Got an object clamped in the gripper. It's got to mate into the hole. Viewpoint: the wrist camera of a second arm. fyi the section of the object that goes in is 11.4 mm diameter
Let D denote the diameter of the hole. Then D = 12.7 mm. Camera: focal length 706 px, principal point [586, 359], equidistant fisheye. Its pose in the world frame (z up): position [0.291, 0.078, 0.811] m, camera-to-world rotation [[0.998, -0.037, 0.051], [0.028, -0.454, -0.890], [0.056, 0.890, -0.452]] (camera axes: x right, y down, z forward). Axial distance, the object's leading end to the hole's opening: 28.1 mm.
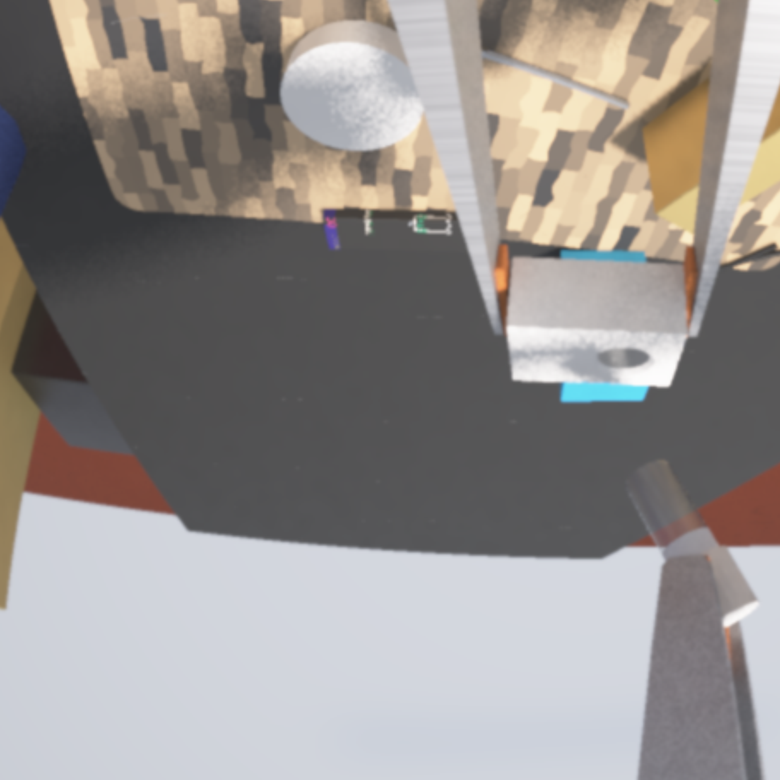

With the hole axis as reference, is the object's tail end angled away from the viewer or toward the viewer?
toward
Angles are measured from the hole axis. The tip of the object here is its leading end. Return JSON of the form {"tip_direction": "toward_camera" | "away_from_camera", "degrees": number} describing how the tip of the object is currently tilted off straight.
{"tip_direction": "away_from_camera", "degrees": 8}
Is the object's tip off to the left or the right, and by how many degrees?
The left, 27°
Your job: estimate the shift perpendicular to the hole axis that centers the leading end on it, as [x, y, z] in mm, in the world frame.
[-5.1, -0.5, -0.4]
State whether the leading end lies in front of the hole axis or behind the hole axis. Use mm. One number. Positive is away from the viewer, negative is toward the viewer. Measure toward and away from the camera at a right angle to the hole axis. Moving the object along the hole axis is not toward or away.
0.0
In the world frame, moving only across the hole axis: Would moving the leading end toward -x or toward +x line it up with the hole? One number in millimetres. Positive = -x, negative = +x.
+5.1
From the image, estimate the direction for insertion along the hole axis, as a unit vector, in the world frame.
[0.08, 0.01, -1.00]
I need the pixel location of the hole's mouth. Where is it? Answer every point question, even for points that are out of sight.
[623, 362]
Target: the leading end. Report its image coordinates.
[646, 473]
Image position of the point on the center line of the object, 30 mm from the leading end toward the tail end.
[710, 587]
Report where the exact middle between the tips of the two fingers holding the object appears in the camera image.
[697, 564]
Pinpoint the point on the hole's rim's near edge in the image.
[623, 350]
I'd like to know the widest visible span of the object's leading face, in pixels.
45 px
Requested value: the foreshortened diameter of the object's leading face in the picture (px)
17 px
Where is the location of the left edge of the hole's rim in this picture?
[597, 362]
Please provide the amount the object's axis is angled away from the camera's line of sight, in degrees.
68°
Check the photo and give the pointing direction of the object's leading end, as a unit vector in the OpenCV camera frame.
[-0.42, -0.73, 0.54]
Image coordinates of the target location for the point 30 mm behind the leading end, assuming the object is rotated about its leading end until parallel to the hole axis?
[646, 605]
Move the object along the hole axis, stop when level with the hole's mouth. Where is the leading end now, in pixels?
[644, 361]
